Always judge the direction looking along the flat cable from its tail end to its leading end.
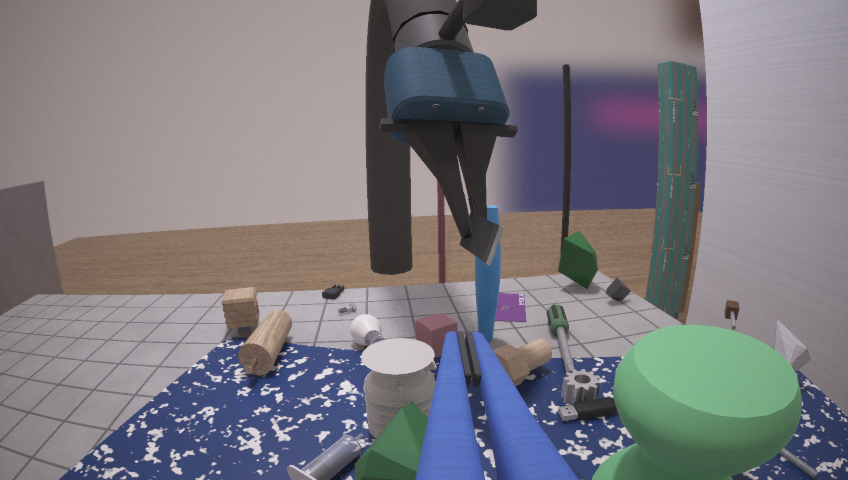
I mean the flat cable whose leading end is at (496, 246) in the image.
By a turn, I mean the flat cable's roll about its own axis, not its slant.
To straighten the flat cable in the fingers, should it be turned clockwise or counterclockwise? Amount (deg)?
clockwise, 18°

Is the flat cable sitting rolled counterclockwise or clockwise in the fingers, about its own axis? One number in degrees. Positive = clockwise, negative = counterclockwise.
-18
